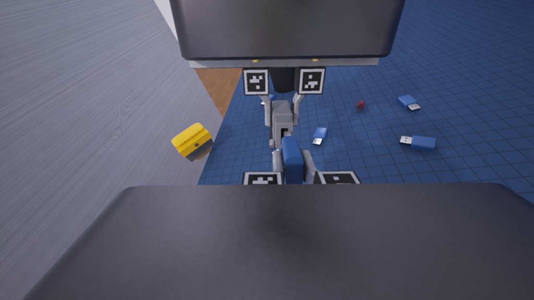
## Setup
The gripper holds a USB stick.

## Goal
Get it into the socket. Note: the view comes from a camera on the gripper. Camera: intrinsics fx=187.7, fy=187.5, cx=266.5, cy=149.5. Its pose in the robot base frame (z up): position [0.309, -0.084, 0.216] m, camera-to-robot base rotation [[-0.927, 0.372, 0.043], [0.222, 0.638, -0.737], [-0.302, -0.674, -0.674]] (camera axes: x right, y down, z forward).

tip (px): (287, 139)
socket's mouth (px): (284, 136)
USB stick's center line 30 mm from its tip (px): (293, 167)
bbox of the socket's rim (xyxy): [280, 128, 288, 144]
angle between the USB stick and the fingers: 0.0°
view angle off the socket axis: 28.4°
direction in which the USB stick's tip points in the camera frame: [-0.01, -0.53, 0.85]
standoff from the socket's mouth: 0.003 m
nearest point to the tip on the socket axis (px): (284, 138)
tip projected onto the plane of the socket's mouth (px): (286, 137)

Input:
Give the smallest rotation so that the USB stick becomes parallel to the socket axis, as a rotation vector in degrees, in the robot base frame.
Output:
[0, 0, 0]

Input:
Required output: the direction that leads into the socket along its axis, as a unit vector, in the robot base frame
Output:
[-0.15, -0.97, -0.21]

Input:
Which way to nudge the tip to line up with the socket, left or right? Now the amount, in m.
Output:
left, 0.002 m

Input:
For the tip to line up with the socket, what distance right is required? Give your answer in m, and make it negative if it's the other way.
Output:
-0.002

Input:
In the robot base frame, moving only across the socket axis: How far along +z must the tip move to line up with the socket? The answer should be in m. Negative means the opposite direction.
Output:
0.001

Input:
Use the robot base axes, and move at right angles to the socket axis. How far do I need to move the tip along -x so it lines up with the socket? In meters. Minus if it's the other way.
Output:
-0.001
